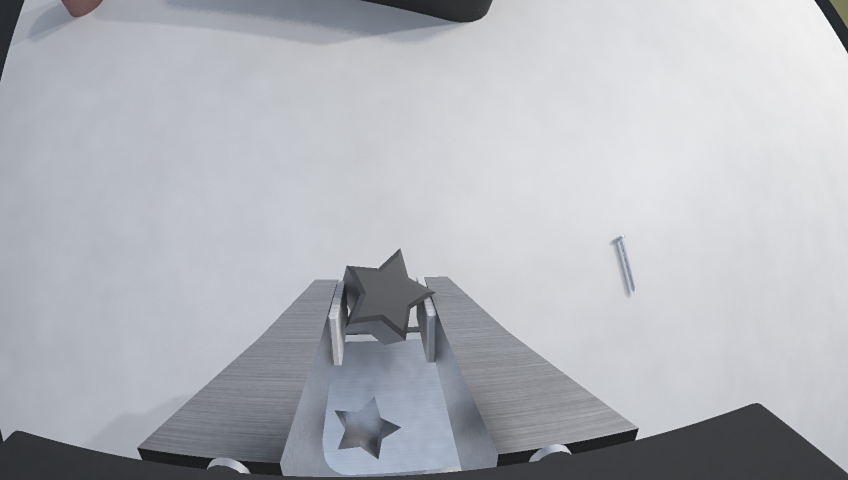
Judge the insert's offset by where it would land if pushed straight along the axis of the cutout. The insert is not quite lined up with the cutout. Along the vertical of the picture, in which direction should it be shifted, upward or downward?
Downward

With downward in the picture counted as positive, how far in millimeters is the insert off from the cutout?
-44.7 mm

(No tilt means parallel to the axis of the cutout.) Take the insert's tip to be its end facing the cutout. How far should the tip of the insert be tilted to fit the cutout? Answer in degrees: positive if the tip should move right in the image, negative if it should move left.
+5°

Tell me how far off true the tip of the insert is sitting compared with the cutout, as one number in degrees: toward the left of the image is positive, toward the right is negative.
5°

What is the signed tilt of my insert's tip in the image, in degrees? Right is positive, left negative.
-5°

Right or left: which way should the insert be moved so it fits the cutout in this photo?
left

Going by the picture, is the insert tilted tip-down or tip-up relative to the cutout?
tip-down

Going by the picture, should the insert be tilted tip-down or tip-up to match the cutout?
tip-up

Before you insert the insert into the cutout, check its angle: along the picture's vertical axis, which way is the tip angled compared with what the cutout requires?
Down
